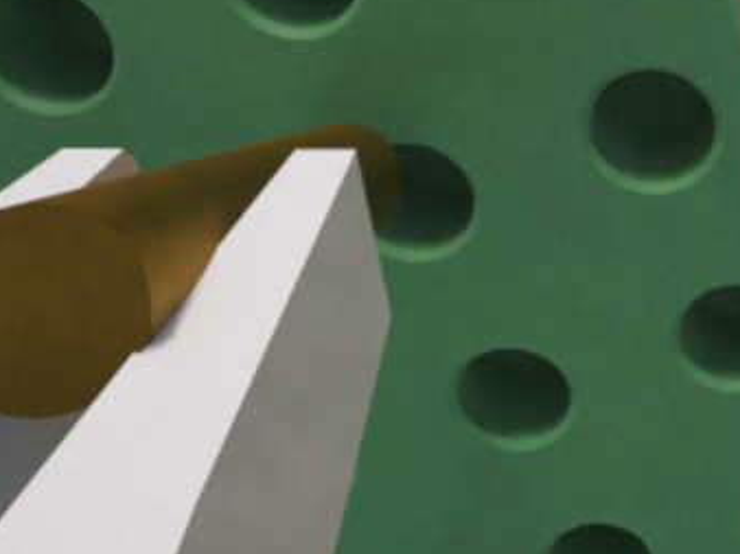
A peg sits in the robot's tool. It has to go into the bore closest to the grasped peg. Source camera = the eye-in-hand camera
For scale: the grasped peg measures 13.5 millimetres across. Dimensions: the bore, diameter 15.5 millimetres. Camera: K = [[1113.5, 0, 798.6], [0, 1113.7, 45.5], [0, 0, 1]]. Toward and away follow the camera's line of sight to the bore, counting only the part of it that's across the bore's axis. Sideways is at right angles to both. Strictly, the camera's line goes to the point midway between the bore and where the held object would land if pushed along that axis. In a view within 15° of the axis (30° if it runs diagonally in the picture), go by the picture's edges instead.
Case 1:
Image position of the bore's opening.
[409, 202]

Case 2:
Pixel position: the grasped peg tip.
[344, 180]

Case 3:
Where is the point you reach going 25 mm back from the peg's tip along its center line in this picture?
[260, 215]

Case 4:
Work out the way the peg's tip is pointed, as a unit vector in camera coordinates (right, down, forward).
[-0.09, -0.01, 1.00]

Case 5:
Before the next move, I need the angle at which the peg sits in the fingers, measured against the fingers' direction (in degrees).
28

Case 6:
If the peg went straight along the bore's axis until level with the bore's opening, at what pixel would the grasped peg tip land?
[365, 152]

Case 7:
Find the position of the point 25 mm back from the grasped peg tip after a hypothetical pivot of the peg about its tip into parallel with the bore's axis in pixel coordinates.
[247, 308]

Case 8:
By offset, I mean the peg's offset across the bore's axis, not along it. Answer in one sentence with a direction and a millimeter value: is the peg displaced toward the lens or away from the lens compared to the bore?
It is displaced 2.9 mm toward the lens.

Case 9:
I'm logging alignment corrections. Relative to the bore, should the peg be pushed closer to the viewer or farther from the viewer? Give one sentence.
It should be pushed farther from the viewer.

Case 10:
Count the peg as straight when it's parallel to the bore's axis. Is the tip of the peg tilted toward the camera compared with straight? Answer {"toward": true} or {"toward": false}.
{"toward": false}

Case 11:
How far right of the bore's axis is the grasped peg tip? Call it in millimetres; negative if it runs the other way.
-7.8
